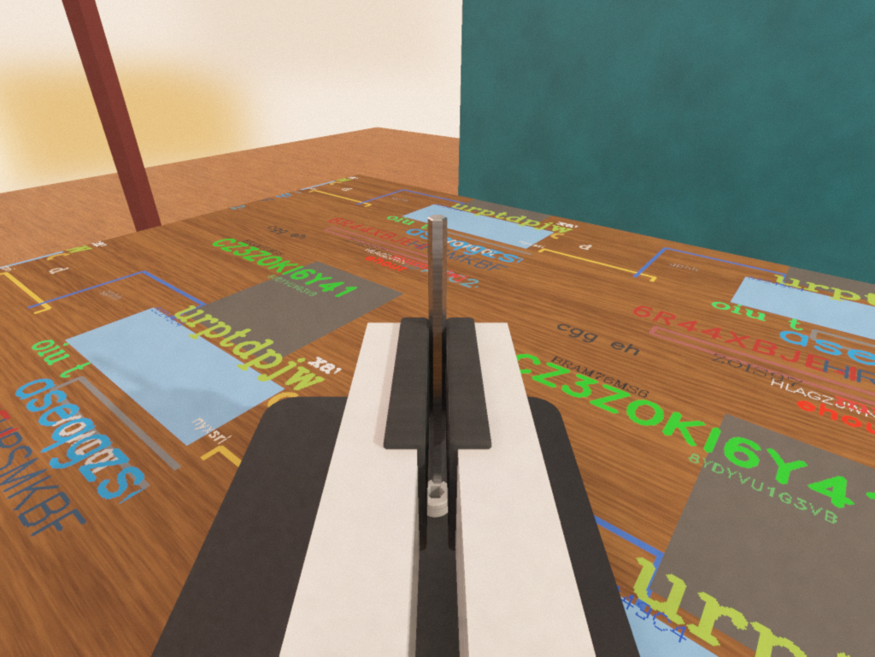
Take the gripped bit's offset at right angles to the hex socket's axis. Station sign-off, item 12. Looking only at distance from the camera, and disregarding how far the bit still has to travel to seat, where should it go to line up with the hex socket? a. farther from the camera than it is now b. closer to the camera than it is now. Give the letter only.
b

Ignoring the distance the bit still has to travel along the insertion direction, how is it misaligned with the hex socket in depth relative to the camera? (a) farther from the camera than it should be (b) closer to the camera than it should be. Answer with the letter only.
a

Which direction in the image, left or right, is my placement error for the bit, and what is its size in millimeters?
Right, 0.6 mm

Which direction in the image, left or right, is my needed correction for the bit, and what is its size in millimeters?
Left, 0.6 mm

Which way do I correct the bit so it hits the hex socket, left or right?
left
